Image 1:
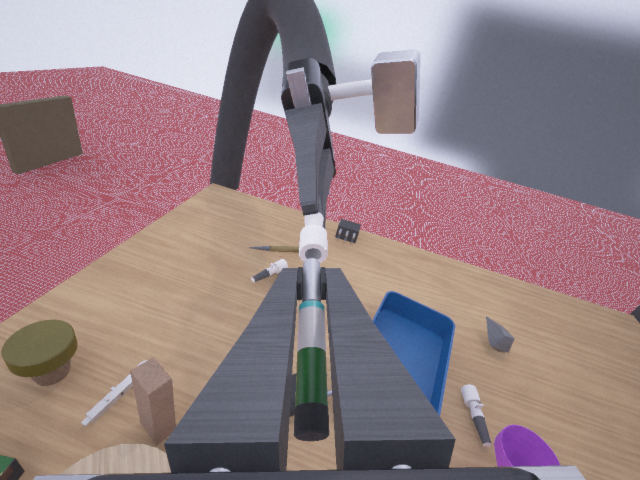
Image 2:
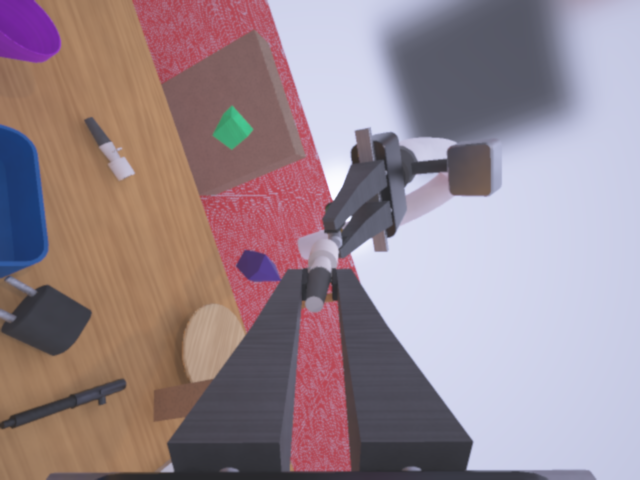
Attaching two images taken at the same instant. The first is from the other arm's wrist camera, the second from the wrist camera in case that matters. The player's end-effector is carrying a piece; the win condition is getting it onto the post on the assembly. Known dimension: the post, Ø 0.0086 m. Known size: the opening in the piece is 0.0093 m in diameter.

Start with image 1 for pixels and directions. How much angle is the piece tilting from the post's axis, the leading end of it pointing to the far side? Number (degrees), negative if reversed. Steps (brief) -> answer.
Leading end at (313, 254)
30 mm back along its center line: (313, 221)
If it were straight, that would be at (313, 218)
The difference has a component of 3.0 px to the far side
At about 1.23 px/mm, that's 3.0 / 1.23 = 2.4 mm
Its rear end leans asin(2.4 / 30) = 5° that way, so its leading end points to the near side
Answer: -5
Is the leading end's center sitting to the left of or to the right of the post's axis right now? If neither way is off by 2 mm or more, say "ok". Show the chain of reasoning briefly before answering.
Leading end at (313, 254), post at (311, 262)
Gap along the axis ≈ 11.1 mm
Pushed straight on, it lands at (313, 270)
Its miss has a component of 1.7 px right
Scale that way ≈ 1.95 px/mm
Offset = 1.7 / 1.95 = 0.9 mm
Answer: ok
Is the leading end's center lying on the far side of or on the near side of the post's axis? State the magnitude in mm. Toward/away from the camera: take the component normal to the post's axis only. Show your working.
Image 1: leading end at (313, 254), post at (311, 262)
Image 2: leading end at (324, 251), post at (335, 243)
Let g be the gap along the axis, d the offset away from image 1's camera, and s the offset to the right in image 1
s ≈ 0.9 mm
In image 1 it looks 4.2 mm out along the axis: 0.75 g - 0.66 d = 4.2
In image 2 it looks -6.4 mm across the axis (right is positive): -1.0 d - 0.1 s = -6.4
Solving: g = 11.2 mm, d = 6.3 mm
Answer: far side, 6.3 mm
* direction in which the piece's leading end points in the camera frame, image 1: [0.00, 0.65, -0.76]
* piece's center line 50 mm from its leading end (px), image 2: (315, 296)
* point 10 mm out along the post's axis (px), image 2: (335, 249)
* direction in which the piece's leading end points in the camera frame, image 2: [0.09, -0.36, 0.93]
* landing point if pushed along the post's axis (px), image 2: (324, 244)
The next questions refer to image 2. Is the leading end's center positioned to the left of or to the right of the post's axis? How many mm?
left, 6.4 mm
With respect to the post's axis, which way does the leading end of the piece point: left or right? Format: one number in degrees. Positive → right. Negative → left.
5
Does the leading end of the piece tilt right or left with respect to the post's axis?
right
